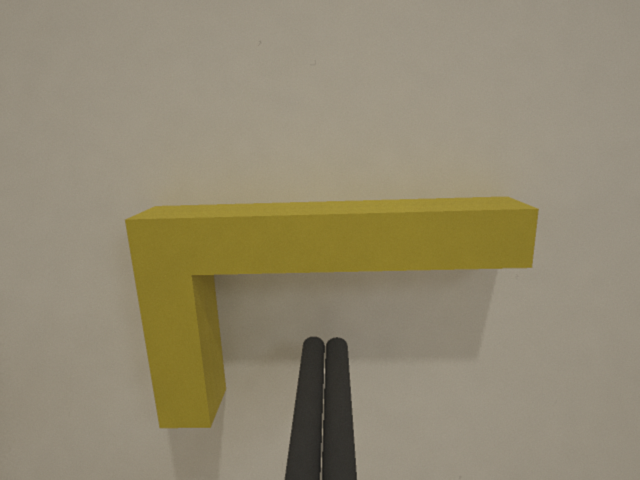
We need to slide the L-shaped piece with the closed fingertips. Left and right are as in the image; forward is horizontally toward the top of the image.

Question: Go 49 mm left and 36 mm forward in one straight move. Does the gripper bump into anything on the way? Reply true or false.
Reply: true
